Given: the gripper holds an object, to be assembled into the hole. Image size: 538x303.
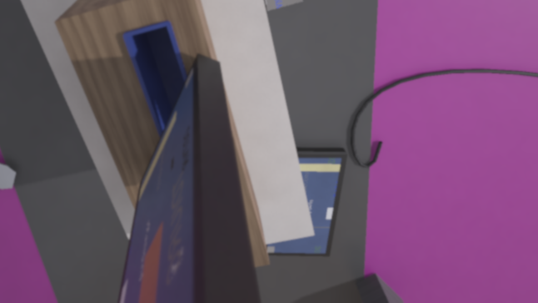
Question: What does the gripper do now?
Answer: Turn the object 38° counterclockwise, as seen from its tail end. Shift the object 4.8 mm closer to the camera. Then slide it straight in.
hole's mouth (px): [174, 111]
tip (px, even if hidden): [177, 124]
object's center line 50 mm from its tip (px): [170, 217]
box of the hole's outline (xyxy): [127, 26, 214, 183]
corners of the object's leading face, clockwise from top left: [199, 56], [214, 62], [157, 183], [144, 179]
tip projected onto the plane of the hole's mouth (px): [177, 123]
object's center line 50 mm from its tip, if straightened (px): [169, 222]
